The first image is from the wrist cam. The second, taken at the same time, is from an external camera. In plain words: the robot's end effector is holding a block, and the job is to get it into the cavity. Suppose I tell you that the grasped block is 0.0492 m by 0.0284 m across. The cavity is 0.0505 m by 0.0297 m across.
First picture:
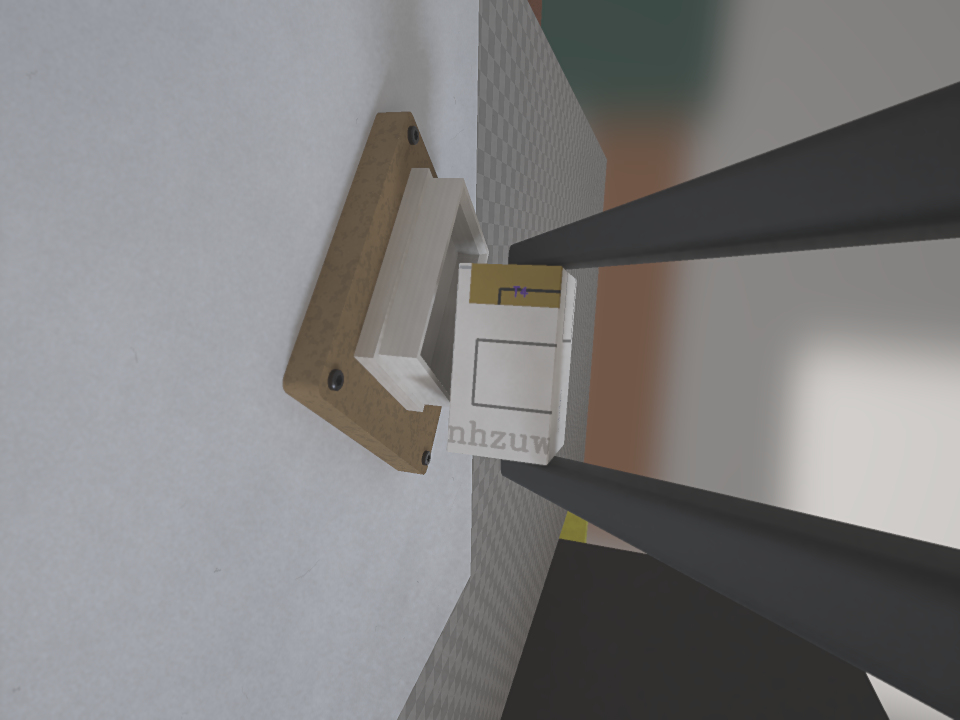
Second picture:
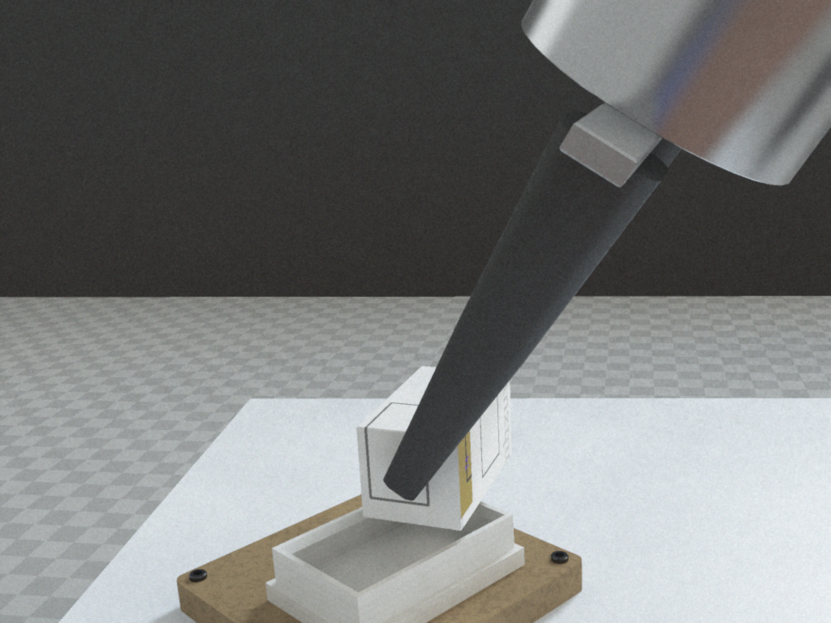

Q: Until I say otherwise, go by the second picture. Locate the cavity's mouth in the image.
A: (394, 531)

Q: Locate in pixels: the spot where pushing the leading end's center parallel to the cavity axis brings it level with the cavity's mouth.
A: (443, 506)

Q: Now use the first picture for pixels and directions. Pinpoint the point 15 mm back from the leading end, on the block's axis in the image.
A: (520, 360)

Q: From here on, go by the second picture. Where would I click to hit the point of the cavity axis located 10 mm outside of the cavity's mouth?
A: (392, 498)

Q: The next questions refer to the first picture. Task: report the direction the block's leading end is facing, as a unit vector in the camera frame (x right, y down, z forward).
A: [-0.96, -0.08, 0.28]

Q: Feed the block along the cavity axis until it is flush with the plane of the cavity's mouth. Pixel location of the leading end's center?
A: (445, 354)

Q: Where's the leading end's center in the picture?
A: (468, 356)

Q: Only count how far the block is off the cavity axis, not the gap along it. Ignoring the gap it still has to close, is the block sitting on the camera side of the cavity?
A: Yes

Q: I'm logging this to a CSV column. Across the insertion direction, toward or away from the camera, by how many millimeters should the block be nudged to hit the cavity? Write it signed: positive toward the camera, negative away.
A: -8

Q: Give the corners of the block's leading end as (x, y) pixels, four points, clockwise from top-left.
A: (458, 262), (488, 275), (477, 434), (446, 451)

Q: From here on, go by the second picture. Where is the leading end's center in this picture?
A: (441, 484)

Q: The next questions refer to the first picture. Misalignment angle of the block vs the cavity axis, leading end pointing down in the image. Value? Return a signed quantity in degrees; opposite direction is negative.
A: 1

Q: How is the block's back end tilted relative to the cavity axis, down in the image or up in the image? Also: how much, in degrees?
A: 1° up

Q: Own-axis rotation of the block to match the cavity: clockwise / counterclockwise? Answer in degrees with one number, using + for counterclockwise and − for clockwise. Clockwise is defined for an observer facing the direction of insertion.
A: -26

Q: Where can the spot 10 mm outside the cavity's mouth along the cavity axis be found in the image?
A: (490, 298)

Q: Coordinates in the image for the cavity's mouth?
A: (458, 296)

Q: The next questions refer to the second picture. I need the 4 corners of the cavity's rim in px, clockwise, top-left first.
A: (290, 547), (424, 485), (495, 515), (359, 586)

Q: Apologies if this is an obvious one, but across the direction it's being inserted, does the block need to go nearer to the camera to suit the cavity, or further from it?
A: nearer

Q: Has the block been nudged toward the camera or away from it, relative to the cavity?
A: Away from it
